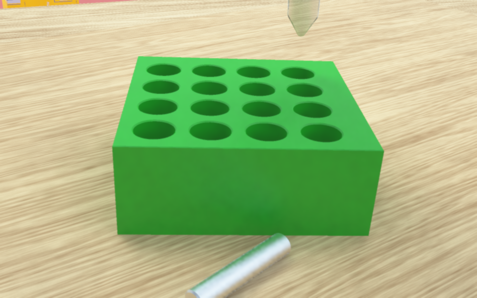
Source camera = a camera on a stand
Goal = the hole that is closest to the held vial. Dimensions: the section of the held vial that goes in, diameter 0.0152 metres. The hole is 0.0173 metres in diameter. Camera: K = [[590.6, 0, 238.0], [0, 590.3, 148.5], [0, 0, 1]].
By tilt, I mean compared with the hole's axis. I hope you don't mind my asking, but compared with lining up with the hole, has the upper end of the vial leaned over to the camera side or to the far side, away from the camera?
Camera side
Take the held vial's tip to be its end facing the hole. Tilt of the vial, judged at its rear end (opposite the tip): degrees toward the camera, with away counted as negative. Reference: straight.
28°
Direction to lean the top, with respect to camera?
Away from the camera.
